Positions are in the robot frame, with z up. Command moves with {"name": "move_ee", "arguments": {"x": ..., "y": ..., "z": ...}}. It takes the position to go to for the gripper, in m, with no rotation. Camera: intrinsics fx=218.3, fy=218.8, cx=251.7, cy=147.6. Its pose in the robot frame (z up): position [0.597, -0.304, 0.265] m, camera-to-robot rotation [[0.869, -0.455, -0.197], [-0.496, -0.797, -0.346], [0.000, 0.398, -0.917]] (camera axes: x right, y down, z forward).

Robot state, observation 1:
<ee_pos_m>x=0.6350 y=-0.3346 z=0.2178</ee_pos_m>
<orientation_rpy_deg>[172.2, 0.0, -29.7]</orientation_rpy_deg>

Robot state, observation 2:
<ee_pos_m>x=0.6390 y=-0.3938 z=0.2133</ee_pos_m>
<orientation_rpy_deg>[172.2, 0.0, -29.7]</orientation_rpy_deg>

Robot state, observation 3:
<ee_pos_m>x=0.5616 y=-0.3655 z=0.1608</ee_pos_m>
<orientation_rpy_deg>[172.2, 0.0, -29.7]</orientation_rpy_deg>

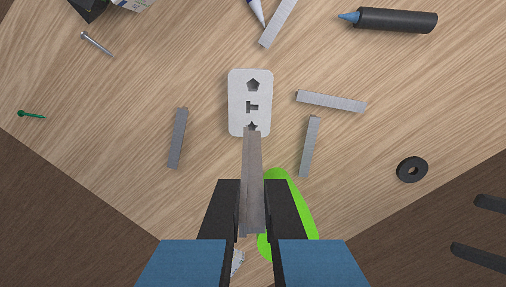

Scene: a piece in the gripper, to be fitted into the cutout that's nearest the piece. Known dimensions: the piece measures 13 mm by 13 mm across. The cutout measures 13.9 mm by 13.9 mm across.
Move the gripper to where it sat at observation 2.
{"name": "move_ee", "arguments": {"x": 0.6390, "y": -0.3938, "z": 0.2133}}
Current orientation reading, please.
[172.2, 0.0, -29.7]
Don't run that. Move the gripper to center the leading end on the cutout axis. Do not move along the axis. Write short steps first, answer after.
Now at x=0.5616 y=-0.3655 z=0.1608
Move by x=0.0013 y=0.0018 z=0.0000
x: 0.5616 + 0.0013 = 0.5629
y: -0.3655 + 0.0018 = -0.3637
z: 0.1608 + 0.0000 = 0.1608
So: {"name": "move_ee", "arguments": {"x": 0.5629, "y": -0.3637, "z": 0.1608}}
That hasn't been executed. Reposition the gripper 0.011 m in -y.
{"name": "move_ee", "arguments": {"x": 0.5616, "y": -0.3765, "z": 0.1608}}
